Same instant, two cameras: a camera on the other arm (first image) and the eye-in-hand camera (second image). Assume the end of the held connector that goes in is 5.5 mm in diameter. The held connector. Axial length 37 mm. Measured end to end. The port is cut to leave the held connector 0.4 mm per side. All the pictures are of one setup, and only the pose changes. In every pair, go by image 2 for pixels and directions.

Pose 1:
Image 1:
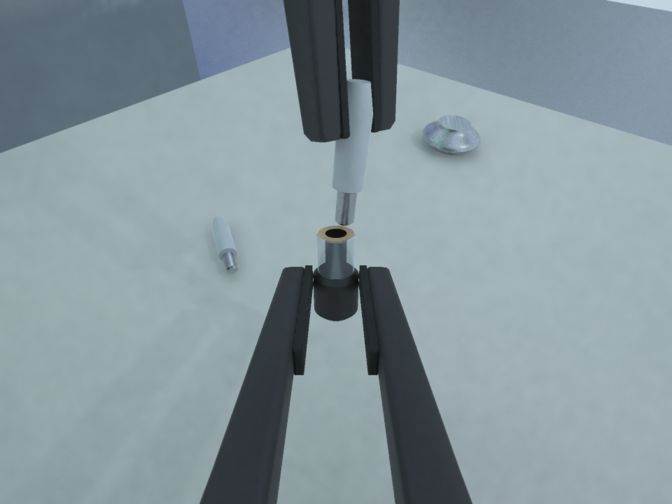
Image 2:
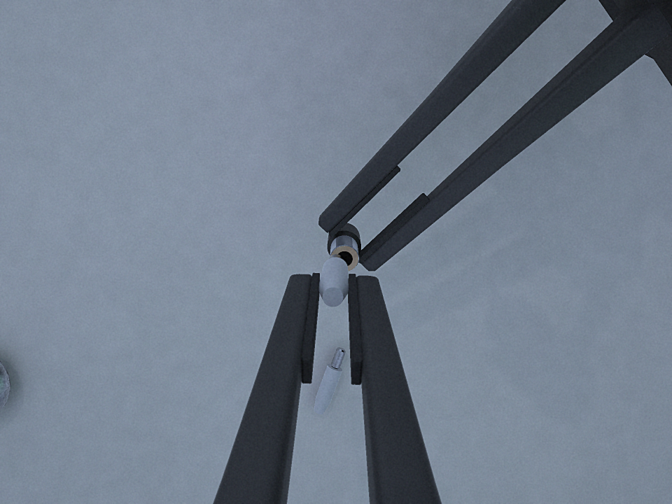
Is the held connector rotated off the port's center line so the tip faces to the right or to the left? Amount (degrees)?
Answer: 0°

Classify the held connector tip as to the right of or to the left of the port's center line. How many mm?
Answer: 3.1 mm left

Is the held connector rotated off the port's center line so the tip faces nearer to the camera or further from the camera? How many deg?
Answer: 6° further
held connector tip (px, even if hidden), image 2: (336, 260)
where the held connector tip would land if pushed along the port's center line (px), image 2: (336, 258)

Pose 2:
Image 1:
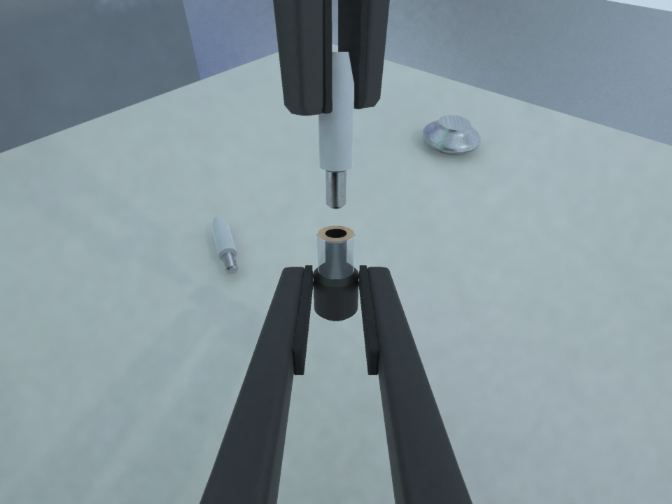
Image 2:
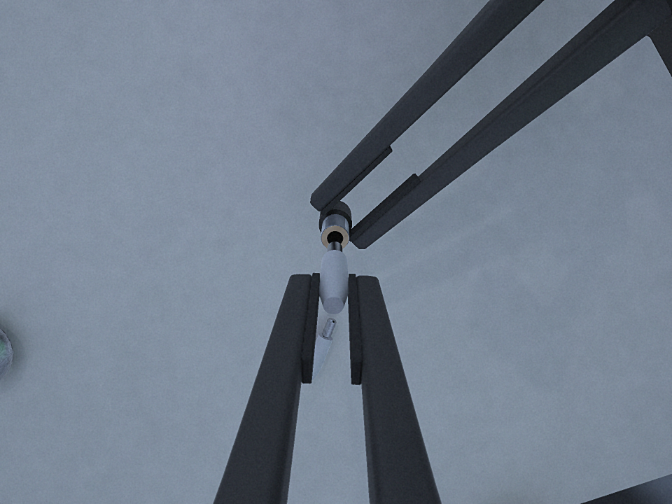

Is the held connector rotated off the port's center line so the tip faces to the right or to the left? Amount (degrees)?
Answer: 0°

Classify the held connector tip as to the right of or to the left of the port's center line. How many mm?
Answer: 0.0 mm

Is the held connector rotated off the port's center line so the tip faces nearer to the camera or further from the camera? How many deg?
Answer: 0°
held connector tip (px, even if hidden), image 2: (334, 247)
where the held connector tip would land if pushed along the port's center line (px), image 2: (335, 238)
